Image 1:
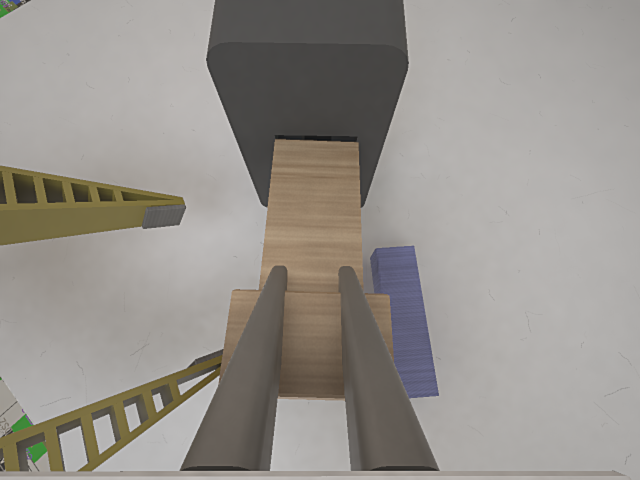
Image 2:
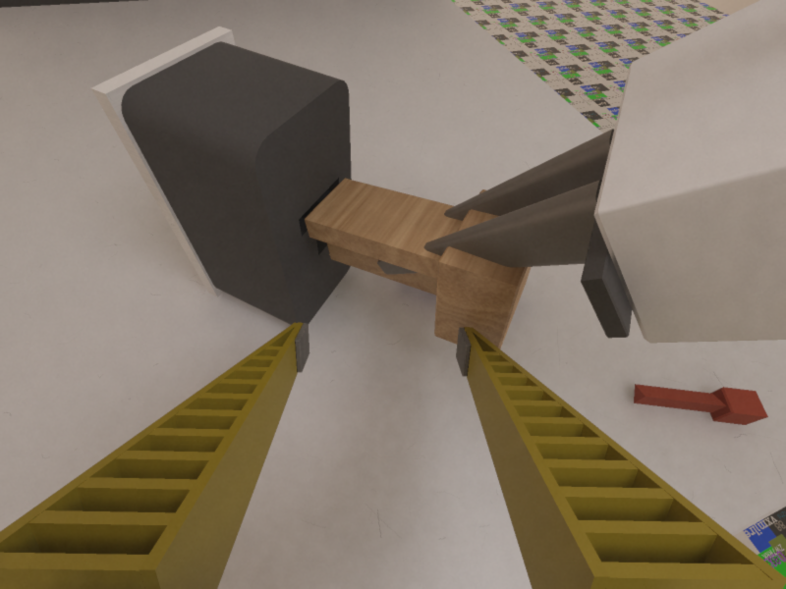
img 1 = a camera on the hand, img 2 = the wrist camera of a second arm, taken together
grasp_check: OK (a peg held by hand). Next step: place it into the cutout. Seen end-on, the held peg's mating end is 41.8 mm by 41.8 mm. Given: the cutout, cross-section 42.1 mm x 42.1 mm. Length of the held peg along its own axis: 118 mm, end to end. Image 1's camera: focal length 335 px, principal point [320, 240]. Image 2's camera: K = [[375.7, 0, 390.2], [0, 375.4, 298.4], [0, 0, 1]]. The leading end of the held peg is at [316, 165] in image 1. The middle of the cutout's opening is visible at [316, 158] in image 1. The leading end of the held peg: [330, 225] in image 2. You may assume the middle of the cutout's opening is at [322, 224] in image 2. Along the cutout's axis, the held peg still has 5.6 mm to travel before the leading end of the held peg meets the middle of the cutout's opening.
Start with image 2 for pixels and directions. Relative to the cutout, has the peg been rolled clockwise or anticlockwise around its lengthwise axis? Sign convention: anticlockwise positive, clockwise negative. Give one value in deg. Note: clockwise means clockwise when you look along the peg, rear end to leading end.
-1
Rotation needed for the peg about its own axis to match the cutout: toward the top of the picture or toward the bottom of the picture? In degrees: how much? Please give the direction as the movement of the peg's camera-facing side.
Down, 1°
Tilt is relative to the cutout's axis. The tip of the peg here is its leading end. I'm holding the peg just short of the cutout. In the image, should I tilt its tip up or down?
Up
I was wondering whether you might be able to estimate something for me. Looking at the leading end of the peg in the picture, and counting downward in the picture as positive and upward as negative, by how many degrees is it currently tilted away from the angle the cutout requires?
+5°
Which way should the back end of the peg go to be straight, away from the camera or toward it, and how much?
Away from the camera, 7 degrees.
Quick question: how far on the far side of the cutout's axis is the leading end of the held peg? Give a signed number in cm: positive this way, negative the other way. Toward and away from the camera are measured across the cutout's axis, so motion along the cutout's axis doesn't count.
-0.1
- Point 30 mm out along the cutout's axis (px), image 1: [315, 206]
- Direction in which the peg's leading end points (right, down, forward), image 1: [0.02, -0.90, 0.44]
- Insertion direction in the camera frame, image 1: [0.01, -0.95, 0.31]
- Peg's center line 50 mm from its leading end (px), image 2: [403, 248]
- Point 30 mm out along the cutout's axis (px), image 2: [365, 241]
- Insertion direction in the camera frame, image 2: [-0.89, -0.40, 0.21]
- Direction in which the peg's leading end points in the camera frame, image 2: [-0.89, -0.32, 0.33]
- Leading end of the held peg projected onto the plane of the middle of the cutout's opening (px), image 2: [322, 222]
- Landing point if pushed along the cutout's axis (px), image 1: [316, 156]
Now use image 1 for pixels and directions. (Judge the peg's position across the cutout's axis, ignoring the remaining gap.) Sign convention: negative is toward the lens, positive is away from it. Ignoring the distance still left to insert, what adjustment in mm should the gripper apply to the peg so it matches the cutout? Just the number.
1
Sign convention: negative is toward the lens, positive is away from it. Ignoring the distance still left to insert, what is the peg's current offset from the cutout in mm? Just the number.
-1
